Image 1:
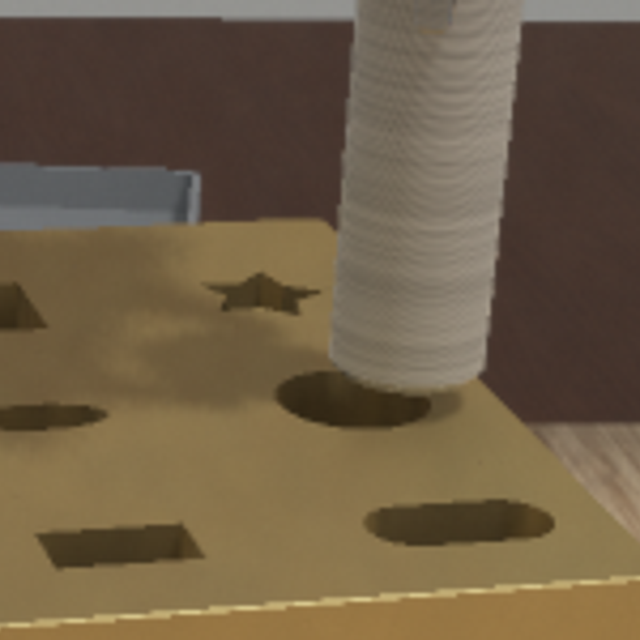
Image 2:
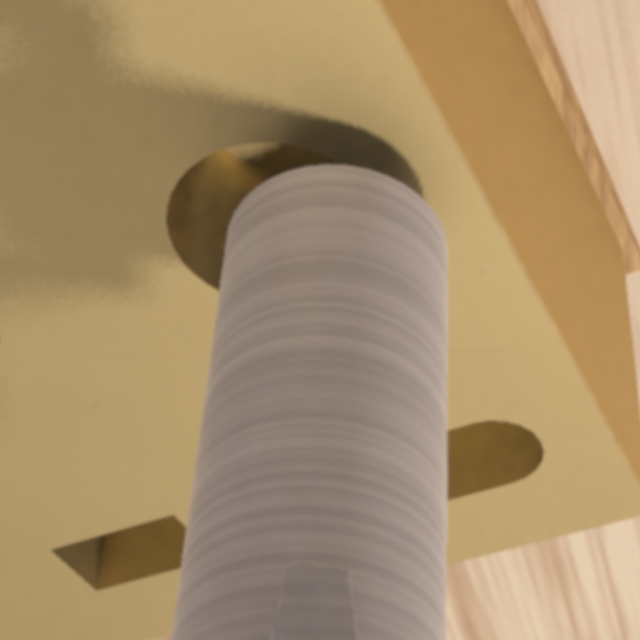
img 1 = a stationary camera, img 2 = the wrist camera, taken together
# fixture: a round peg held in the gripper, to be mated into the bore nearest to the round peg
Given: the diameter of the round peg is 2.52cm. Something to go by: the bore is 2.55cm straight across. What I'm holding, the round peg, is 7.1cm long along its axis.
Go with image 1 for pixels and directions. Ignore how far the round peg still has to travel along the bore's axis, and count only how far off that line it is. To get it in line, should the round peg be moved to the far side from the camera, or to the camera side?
To the camera side, 2.2 mm.

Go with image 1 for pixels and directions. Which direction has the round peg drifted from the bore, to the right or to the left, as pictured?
It has drifted to the right.

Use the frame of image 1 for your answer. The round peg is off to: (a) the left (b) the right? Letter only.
b

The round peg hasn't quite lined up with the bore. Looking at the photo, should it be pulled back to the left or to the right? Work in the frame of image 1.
It should be pulled back to the left.
